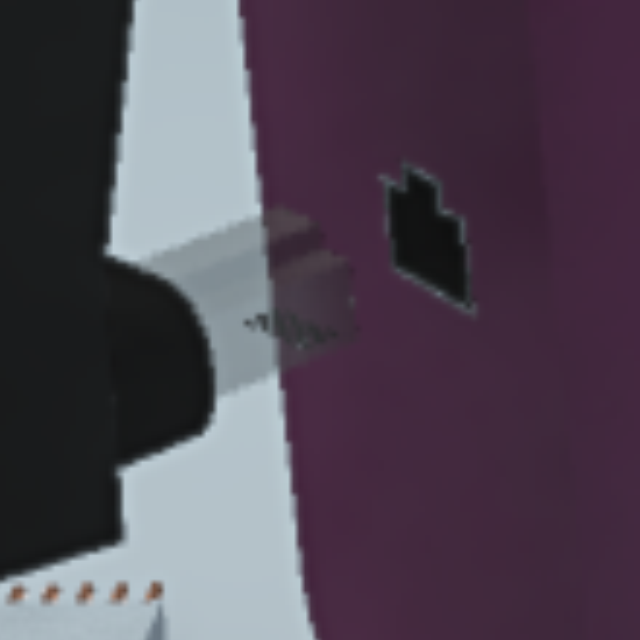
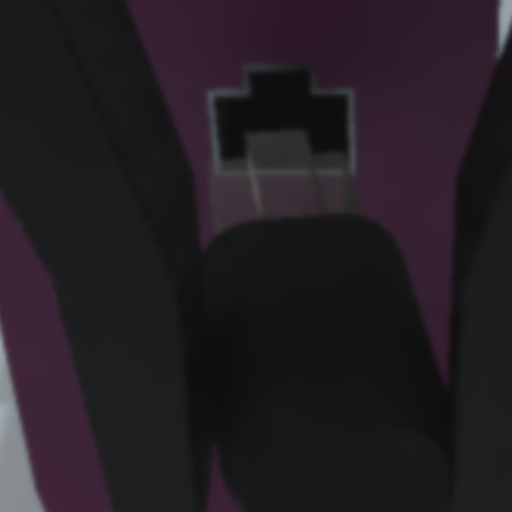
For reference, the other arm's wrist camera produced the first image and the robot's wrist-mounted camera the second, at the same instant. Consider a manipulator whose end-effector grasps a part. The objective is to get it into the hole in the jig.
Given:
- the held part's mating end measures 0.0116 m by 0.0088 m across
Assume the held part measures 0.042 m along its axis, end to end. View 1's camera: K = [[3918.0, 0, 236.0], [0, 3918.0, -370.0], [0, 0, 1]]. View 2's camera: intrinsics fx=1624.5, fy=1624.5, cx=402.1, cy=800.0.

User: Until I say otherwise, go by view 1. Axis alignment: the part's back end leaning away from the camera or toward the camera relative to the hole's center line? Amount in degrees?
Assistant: 8 deg toward
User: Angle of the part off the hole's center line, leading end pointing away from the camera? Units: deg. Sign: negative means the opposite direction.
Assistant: 8
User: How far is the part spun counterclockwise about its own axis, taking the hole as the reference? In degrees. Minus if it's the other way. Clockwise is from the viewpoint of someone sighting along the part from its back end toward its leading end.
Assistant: -1
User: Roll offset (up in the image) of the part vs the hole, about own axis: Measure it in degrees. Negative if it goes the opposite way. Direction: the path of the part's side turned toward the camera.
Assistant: -1
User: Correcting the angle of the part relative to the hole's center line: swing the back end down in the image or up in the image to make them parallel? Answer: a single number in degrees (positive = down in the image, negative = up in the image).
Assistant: -5
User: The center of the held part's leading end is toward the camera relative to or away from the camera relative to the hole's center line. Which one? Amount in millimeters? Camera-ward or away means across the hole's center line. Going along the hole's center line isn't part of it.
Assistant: 0.0 mm
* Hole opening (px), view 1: (427, 244)
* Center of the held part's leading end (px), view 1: (309, 279)
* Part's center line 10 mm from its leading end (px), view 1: (205, 321)
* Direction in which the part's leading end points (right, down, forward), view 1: [0.80, -0.22, 0.56]
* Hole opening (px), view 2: (283, 132)
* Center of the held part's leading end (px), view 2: (277, 191)
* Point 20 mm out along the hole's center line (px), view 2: (272, 248)
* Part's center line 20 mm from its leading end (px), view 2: (307, 320)
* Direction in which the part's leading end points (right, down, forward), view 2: [-0.17, -0.75, 0.64]
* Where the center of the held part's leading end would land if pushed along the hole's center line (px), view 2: (283, 132)
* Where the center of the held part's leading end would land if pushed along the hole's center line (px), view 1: (427, 244)
